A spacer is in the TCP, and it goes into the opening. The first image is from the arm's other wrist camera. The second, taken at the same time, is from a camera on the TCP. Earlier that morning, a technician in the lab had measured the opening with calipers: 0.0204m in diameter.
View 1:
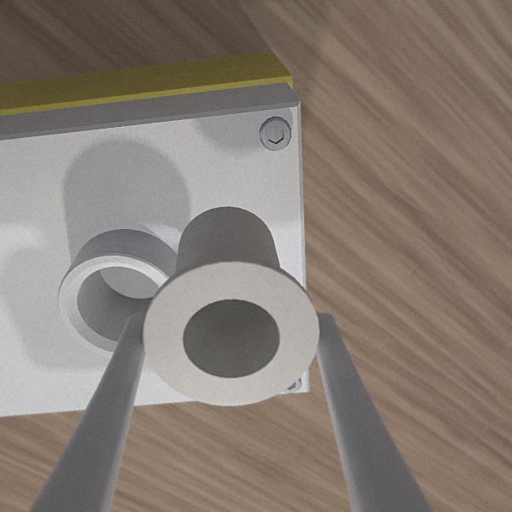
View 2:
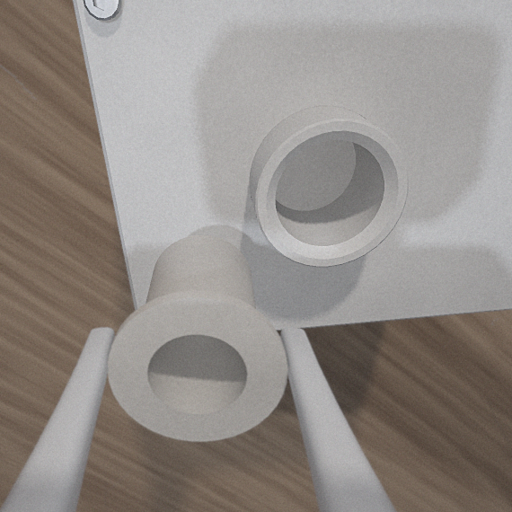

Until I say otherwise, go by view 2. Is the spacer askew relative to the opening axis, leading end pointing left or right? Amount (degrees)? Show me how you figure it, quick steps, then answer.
Leading end at (202, 281)
30 mm back along its center line: (197, 375)
If it were straight, that would be at (203, 376)
The difference has a component of 6.0 px left
At about 6.69 px/mm, that's 6.0 / 6.69 = 0.9 mm
Its back end leans asin(0.9 / 30) = 2° that way, so its leading end points right
Answer: Right, 2 degrees

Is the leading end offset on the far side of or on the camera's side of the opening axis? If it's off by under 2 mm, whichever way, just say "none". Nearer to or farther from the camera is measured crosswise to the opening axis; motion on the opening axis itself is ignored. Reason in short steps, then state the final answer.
View 2: leading end at (202, 281), opening at (331, 199)
View 1: leading end at (226, 252), opening at (120, 310)
Let g be the gap along the axis, d the offset away from view 2's camera, and s the offset to the right in view 2
s ≈ -27.7 mm
In view 2 it looks -1.5 mm out along the axis: 0.39 g + 0.86 d + 0.32 s = -1.5
In view 1 it looks -18.0 mm out along the axis: 0.57 g - 0.62 d + 0.55 s = -18.0
Solving: g = 3.0 mm, d = 7.2 mm
Answer: Far side

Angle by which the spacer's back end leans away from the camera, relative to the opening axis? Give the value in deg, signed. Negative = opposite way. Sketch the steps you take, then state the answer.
If it were straight, the spacer would be seen about 27° from end-on
It's seen about 27° from end-on
Its back end leans 27 - 27 = 0°
Answer: 0
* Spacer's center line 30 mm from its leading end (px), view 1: (231, 340)
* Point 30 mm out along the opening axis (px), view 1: (86, 404)
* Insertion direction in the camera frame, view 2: [0.00, -0.53, 0.85]
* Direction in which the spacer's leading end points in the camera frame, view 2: [0.03, -0.53, 0.85]
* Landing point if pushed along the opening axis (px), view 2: (202, 275)
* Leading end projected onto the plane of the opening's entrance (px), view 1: (226, 246)
